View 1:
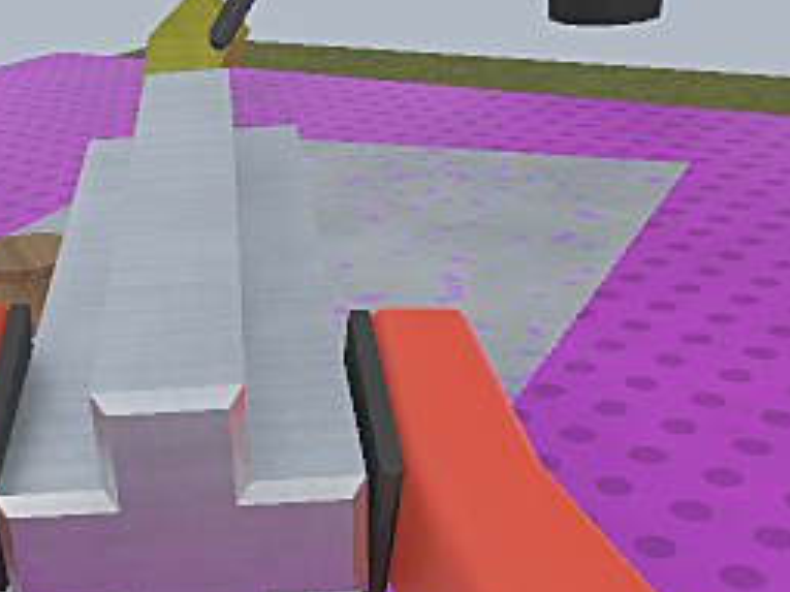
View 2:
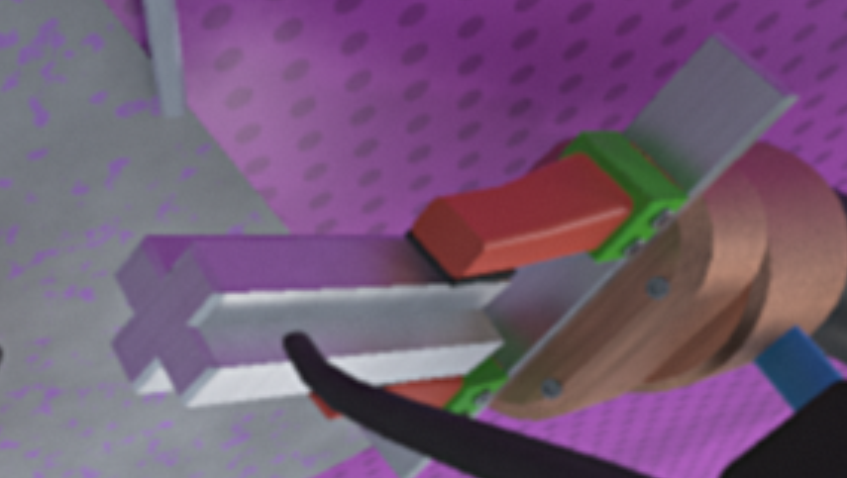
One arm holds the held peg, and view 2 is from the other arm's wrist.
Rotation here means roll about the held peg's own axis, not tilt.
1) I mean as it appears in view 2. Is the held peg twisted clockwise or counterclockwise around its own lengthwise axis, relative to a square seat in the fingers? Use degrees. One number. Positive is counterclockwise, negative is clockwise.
-6

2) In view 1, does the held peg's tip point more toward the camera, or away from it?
Away

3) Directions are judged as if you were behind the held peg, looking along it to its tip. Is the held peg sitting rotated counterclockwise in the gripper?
Yes

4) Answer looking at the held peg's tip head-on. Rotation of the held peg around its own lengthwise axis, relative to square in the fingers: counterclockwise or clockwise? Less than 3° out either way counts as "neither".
Clockwise
